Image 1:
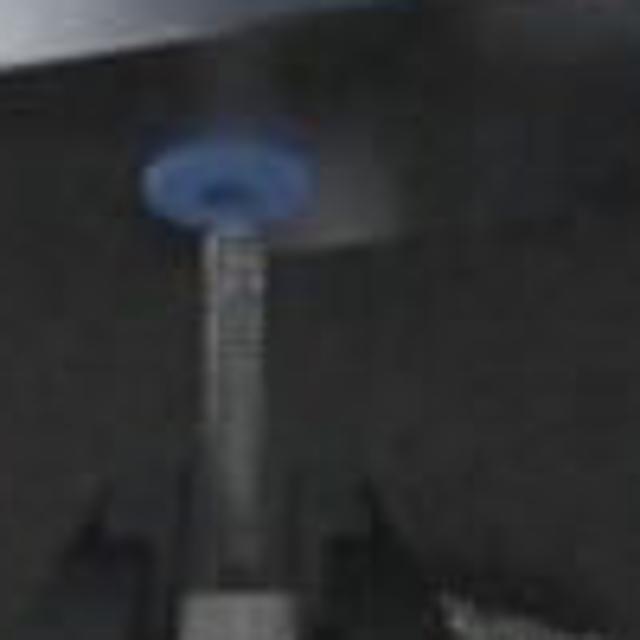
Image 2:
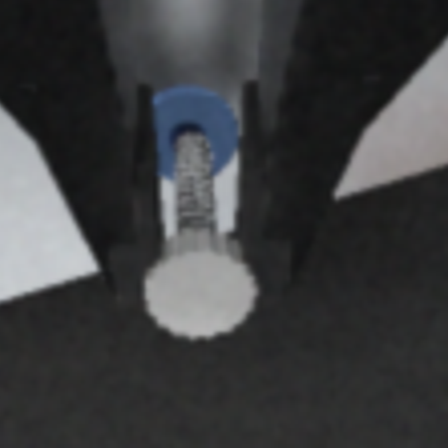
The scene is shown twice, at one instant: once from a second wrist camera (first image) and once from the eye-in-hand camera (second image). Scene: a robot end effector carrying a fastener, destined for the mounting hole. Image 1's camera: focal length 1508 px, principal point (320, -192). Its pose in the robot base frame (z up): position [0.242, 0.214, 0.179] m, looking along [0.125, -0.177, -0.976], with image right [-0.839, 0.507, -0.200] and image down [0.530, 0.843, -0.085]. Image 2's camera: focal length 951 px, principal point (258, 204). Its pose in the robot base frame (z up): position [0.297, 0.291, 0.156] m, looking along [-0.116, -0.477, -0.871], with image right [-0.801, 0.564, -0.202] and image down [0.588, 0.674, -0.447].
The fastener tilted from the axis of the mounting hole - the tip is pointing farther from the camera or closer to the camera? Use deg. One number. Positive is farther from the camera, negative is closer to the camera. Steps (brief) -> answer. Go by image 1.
If it were straight, the fastener would be seen about 66° from end-on
It's seen about 71° from end-on
Its back end leans 71 - 66 = 5° farther from the camera, so its tip points closer to the camera
Answer: -5
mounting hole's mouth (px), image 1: (228, 196)
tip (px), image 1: (235, 236)
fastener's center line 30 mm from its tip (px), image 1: (233, 621)
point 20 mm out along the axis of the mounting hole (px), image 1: (225, 426)
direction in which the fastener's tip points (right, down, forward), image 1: [-0.03, -0.82, 0.57]
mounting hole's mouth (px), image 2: (187, 138)
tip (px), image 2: (192, 148)
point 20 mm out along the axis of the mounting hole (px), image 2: (189, 203)
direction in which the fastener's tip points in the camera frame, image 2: [-0.08, -0.53, 0.84]
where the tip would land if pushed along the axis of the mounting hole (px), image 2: (192, 137)
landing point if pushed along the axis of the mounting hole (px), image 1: (236, 195)

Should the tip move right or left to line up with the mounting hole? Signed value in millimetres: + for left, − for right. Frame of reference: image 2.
0.7
